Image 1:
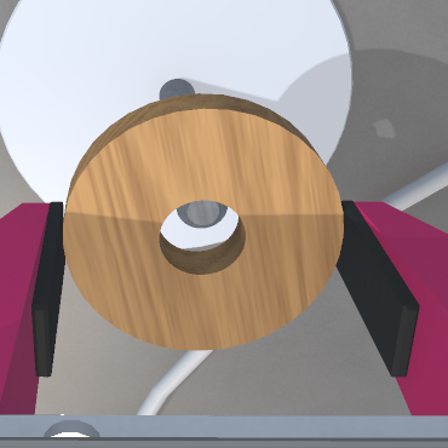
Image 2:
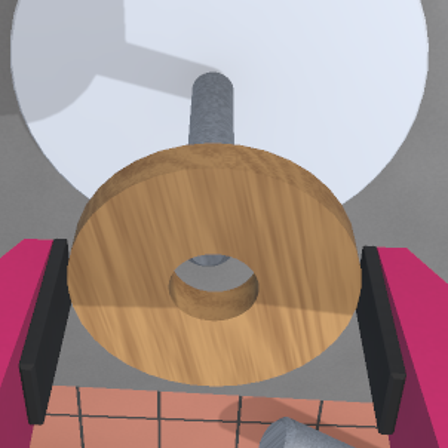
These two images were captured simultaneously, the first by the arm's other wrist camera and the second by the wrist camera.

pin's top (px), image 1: (203, 211)
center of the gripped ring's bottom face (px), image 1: (197, 216)
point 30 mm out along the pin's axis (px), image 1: (231, 337)
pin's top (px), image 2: (207, 252)
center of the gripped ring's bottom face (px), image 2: (214, 259)
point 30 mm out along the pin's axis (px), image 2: (202, 403)
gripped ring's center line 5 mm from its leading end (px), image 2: (213, 281)
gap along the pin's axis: 1.6 mm
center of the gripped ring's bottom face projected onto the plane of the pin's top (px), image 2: (214, 253)
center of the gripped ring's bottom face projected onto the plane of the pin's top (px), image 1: (196, 211)
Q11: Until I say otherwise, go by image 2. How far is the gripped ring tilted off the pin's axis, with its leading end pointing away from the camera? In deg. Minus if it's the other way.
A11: -1
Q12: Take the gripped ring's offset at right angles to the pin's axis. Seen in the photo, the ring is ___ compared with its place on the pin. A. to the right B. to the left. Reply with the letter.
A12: A
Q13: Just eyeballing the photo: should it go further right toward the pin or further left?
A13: It should go further left.
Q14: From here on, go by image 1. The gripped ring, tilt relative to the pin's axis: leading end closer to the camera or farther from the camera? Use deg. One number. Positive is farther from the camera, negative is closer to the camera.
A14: 1
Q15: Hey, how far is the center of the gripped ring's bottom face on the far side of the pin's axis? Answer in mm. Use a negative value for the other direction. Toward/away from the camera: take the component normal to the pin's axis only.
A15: -0.3
